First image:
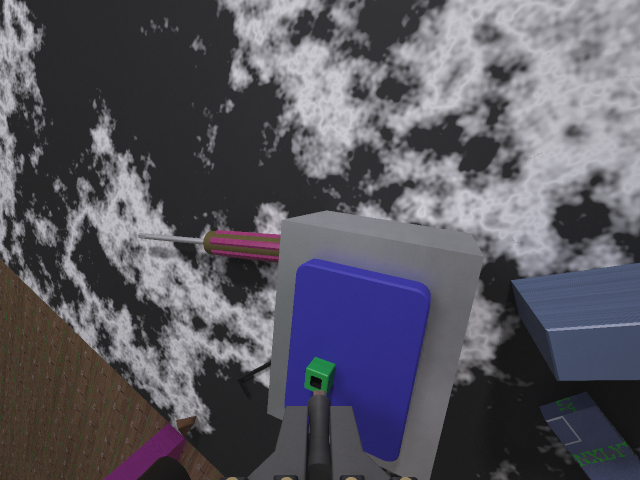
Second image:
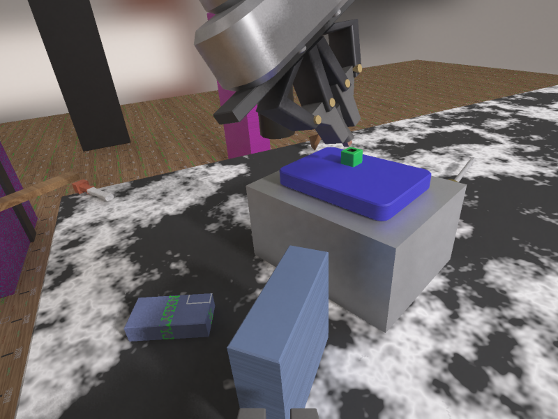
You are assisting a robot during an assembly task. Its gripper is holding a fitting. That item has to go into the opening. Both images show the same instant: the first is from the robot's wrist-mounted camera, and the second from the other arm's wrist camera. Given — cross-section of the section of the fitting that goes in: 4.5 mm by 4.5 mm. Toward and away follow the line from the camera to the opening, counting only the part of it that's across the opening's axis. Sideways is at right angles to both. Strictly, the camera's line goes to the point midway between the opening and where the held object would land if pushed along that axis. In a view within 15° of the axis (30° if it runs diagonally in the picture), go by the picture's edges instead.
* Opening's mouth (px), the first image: [315, 382]
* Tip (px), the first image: [319, 394]
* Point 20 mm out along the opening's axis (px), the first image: [293, 417]
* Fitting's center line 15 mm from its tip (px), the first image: [319, 432]
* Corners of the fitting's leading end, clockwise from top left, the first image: [313, 390], [324, 390], [324, 397], [313, 397]
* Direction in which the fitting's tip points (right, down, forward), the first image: [0.00, -0.42, 0.91]
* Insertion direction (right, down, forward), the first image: [0.39, -0.17, 0.90]
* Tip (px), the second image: [348, 144]
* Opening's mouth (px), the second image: [351, 150]
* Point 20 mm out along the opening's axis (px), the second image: [353, 119]
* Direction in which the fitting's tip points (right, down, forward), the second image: [0.49, 0.68, 0.55]
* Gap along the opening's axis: 4.7 mm
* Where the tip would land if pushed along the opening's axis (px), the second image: [347, 151]
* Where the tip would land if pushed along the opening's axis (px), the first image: [323, 386]
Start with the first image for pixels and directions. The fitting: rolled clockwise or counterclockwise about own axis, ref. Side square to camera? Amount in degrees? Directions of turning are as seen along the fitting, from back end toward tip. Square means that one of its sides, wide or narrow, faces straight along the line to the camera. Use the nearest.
Hard to tell from this view: somewhere between 14 deg clockwise and 14 deg counterclockwise. I'd look again from closer, or from another side.
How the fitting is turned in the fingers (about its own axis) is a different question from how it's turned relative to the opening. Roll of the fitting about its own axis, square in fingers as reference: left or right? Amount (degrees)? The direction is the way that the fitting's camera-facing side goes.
Can't tell exactly from this view: probably between 24 deg left and 4 deg right. A closer look or another angle would help.
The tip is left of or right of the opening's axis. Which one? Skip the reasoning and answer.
Right
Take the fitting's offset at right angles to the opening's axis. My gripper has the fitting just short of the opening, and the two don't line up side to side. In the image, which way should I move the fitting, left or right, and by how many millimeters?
Left, 3.6 mm
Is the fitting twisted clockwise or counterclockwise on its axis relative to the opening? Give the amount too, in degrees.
Unclear from this view: probably between 20 deg clockwise and 8 deg counterclockwise. I'd look again from closer, or from another side.
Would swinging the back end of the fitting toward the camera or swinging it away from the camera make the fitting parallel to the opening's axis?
Toward
